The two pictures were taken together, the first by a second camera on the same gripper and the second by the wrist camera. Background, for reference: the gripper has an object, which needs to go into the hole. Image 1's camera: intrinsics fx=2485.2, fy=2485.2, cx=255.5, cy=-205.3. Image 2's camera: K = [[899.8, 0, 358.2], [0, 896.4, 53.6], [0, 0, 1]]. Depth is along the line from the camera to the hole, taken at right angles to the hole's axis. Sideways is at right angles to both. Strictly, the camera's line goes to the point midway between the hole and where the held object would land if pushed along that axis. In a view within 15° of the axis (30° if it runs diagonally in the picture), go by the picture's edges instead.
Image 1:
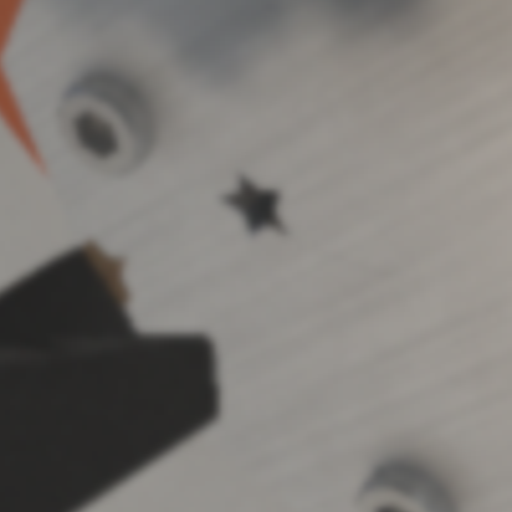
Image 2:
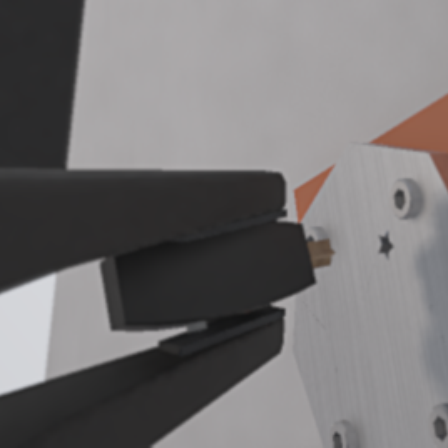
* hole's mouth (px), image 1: (254, 206)
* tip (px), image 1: (104, 272)
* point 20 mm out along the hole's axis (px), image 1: (36, 430)
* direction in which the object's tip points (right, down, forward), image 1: [0.49, -0.31, 0.82]
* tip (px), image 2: (328, 251)
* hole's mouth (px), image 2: (385, 245)
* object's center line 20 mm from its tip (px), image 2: (196, 276)
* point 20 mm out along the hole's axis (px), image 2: (261, 252)
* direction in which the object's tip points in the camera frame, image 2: [0.79, -0.02, 0.61]
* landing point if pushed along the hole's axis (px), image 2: (398, 247)
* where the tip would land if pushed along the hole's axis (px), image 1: (228, 150)
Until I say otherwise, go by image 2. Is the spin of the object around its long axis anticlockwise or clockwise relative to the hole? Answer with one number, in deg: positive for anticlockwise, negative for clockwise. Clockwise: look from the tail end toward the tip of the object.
-1
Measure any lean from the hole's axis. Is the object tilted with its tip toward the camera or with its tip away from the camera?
It's tilted 5° with its tip away from the camera.
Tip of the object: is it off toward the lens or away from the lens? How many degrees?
Away from the lens, 5°
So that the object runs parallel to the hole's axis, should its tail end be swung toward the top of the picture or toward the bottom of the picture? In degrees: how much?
up, 6 degrees
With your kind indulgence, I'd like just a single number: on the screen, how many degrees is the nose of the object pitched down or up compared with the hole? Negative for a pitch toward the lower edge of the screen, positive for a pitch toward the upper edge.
+6°
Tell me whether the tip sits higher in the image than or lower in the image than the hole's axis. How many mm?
lower, 0.4 mm
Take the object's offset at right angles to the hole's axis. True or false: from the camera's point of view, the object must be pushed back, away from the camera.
True
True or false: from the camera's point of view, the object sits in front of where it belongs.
True
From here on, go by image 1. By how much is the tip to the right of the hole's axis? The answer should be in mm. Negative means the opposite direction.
-3.1
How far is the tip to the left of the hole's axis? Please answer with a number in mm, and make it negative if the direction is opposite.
+3.1
